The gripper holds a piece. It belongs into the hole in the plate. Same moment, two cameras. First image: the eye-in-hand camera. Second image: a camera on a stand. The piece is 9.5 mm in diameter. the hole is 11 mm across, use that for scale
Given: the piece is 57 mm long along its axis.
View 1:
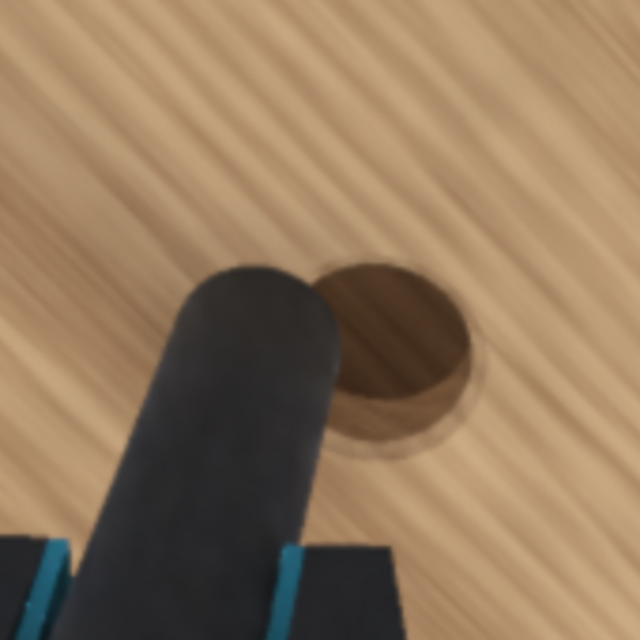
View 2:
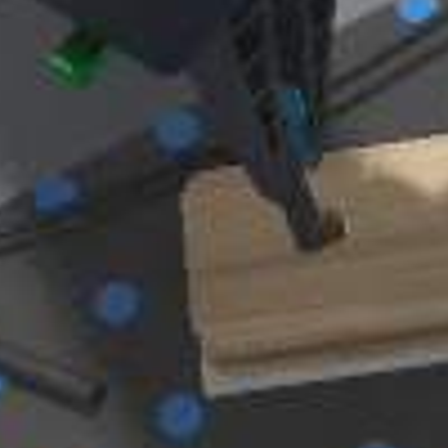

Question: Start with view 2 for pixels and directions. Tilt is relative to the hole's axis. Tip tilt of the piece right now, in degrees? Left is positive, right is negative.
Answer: -3°

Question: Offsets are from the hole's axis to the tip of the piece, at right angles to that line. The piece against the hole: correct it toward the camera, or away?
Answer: away

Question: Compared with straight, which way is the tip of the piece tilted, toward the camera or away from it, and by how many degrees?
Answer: Toward the camera, 3°

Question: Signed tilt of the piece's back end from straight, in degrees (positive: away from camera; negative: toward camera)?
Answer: +3°

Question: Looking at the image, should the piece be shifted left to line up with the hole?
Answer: No

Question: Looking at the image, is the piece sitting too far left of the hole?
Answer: Yes

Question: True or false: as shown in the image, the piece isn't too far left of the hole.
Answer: False
